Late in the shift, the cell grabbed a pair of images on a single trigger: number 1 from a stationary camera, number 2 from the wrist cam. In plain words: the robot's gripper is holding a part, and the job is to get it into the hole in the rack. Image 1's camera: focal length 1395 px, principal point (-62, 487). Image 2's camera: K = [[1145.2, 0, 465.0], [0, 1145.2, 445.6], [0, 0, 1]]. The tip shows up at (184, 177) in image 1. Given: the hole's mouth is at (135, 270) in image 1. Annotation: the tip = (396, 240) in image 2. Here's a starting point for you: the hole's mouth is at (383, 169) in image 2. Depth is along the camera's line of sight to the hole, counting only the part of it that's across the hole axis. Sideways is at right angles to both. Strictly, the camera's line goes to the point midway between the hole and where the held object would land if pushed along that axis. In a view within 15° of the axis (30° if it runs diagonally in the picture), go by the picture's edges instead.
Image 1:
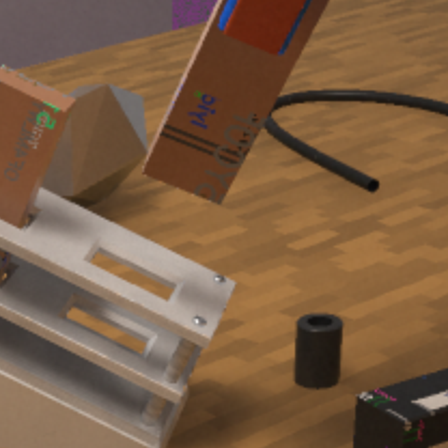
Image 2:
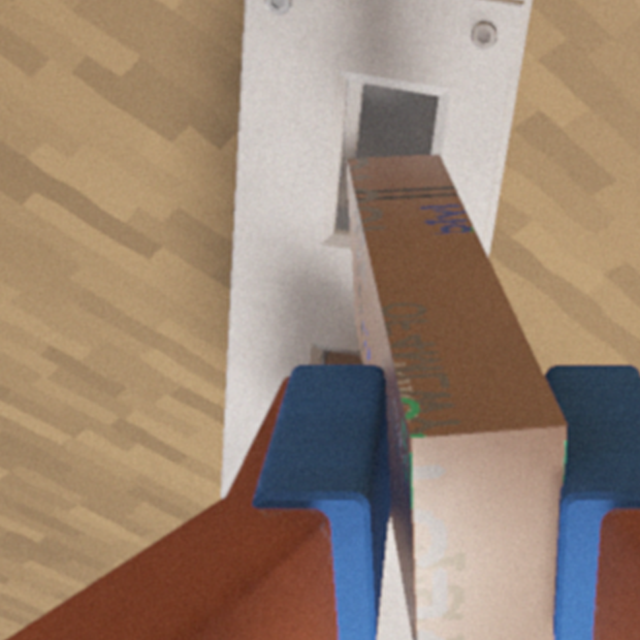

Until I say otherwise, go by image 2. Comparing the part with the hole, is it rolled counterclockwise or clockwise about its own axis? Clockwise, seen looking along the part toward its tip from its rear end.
Counterclockwise
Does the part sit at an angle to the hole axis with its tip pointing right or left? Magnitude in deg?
Left, 12°
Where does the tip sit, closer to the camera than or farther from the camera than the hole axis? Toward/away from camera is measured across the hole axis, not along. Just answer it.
Closer
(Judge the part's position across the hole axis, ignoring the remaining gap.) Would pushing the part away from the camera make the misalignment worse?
No
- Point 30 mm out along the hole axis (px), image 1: (175, 185)
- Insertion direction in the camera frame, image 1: [-0.32, 0.74, 0.59]
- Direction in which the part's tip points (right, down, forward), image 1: [-0.25, 0.61, 0.75]
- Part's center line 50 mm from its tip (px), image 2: (445, 406)
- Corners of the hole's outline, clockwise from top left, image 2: (345, 82), (438, 98), (417, 250), (331, 236)
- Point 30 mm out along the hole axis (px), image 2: (358, 229)
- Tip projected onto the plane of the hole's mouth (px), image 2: (420, 167)
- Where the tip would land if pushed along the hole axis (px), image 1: (134, 279)
